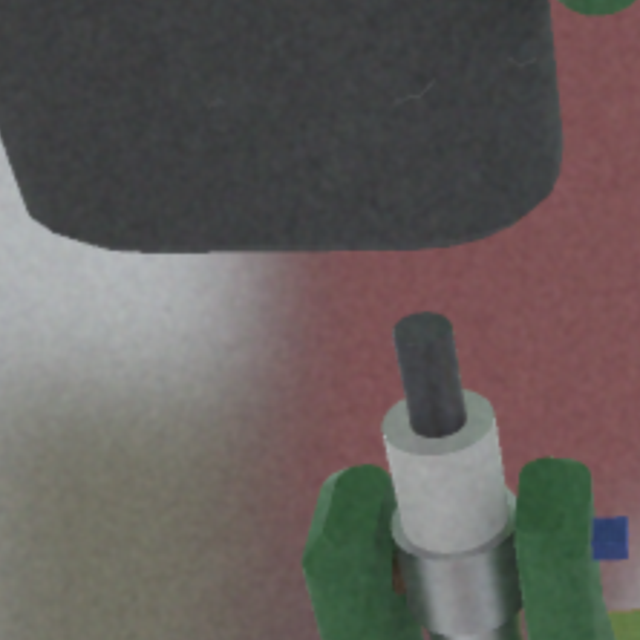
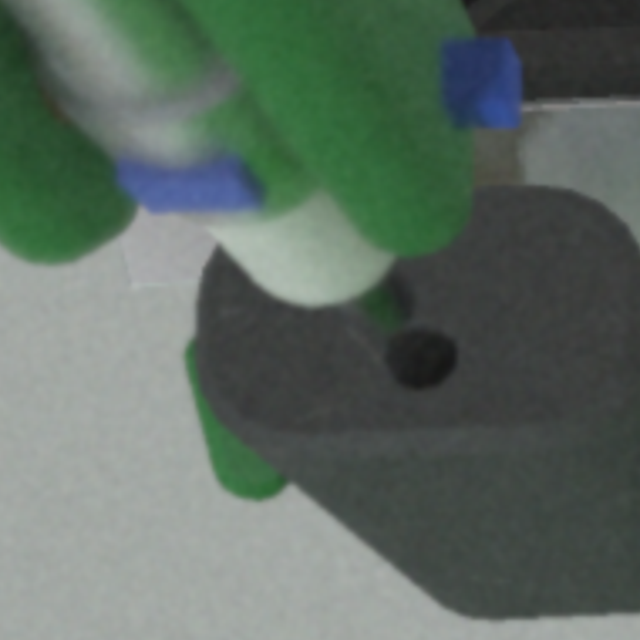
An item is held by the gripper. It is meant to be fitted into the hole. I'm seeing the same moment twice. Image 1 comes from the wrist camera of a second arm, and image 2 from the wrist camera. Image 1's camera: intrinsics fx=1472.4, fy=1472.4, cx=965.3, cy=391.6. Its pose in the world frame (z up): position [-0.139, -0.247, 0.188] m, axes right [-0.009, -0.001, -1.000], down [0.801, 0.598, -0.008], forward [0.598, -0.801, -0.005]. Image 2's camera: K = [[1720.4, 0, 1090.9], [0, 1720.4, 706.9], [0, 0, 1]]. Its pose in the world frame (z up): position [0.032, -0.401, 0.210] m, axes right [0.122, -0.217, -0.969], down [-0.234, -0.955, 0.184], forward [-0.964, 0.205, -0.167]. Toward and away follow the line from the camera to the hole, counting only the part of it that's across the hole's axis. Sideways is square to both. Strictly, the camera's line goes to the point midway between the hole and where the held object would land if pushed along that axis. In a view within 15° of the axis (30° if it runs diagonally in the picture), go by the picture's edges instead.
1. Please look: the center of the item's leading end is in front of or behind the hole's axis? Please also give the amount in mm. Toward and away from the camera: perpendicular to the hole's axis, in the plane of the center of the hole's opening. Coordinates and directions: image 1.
behind, 3.6 mm

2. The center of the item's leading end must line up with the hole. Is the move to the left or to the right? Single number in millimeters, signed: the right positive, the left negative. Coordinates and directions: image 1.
-4.3

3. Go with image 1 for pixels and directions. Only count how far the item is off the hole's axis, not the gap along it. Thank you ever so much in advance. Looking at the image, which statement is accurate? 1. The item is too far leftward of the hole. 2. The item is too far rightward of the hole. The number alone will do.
2
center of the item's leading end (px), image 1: x=422, y=327
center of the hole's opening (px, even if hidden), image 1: x=325, y=152
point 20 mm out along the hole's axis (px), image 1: x=372, y=378
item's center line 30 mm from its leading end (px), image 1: x=469, y=589
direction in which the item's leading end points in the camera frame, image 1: [0.08, -0.78, -0.61]
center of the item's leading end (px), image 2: x=379, y=303
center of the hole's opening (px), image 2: x=421, y=355
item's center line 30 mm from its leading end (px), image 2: x=150, y=21
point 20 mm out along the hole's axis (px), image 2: x=316, y=226
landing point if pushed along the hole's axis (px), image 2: x=466, y=411
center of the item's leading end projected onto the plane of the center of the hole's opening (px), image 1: x=385, y=122

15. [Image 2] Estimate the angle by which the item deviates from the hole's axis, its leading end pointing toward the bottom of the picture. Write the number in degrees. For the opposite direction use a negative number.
0
